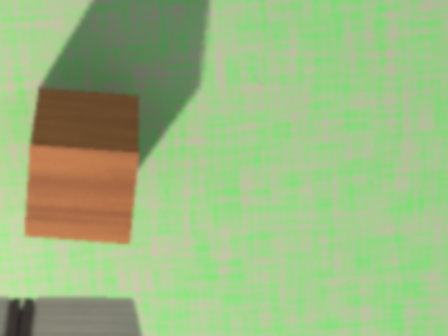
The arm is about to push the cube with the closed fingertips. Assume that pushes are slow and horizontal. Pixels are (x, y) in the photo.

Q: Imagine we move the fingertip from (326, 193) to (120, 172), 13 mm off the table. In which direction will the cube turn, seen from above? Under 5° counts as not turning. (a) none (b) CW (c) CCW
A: a
